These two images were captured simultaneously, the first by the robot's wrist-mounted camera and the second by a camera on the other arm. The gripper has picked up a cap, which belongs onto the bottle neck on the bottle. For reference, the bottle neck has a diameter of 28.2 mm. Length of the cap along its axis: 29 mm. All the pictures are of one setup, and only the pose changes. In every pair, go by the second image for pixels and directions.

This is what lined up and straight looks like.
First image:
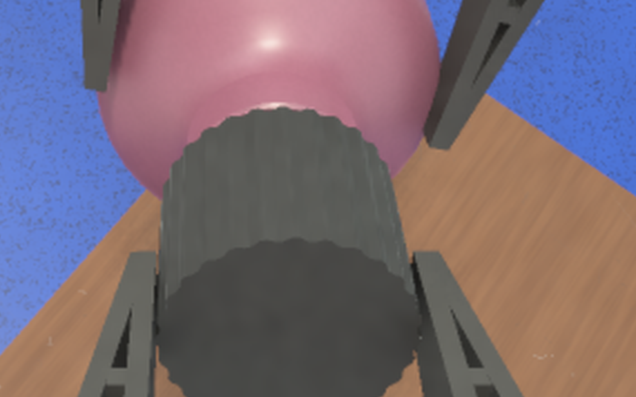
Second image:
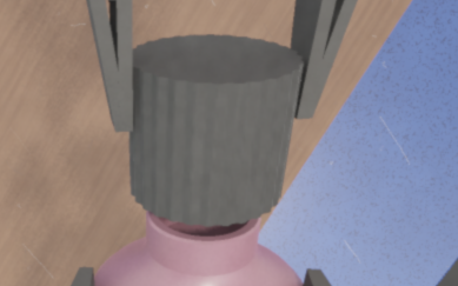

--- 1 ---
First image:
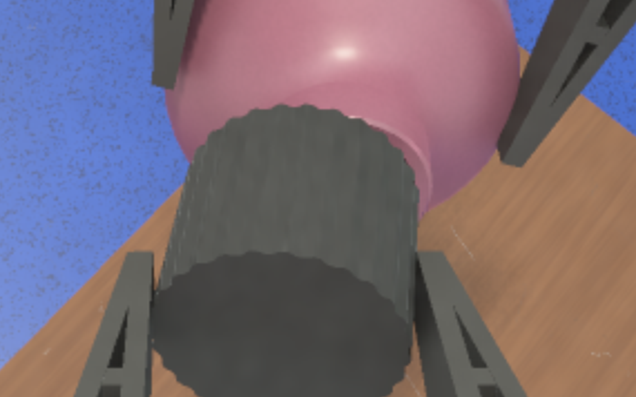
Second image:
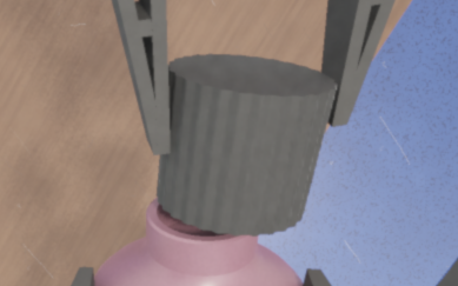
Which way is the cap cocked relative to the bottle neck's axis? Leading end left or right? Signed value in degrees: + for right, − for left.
-4

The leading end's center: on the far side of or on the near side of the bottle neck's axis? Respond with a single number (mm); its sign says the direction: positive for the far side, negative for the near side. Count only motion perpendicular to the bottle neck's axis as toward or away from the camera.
1.2

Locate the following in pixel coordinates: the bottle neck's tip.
(203, 211)

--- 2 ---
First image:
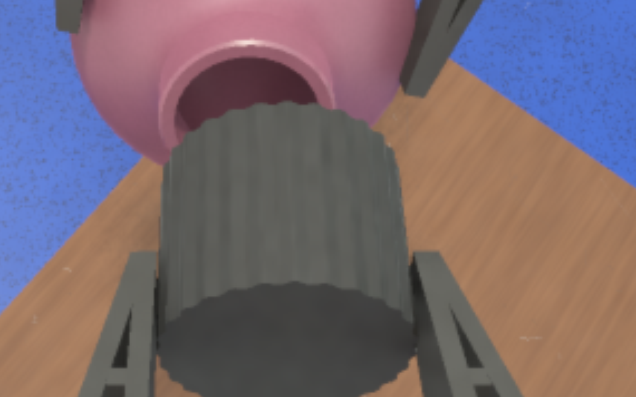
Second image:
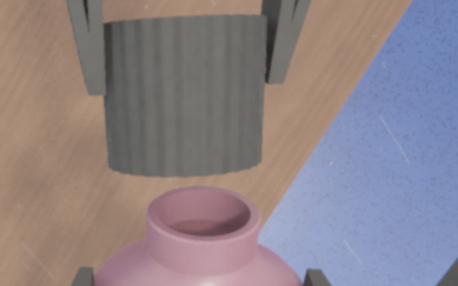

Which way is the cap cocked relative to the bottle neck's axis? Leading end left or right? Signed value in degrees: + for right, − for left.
4

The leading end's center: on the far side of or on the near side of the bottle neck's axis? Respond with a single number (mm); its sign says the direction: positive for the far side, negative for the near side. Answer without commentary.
1.7

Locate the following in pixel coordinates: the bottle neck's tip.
(203, 211)

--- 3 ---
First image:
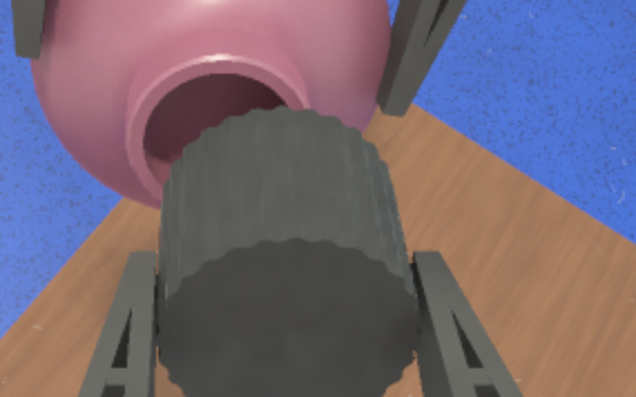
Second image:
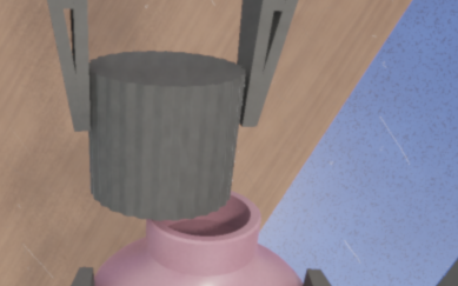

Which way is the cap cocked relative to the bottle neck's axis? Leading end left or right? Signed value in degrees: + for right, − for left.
-2

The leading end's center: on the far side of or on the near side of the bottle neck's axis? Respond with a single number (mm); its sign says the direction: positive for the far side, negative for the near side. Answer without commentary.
7.9

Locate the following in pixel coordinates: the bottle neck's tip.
(203, 211)
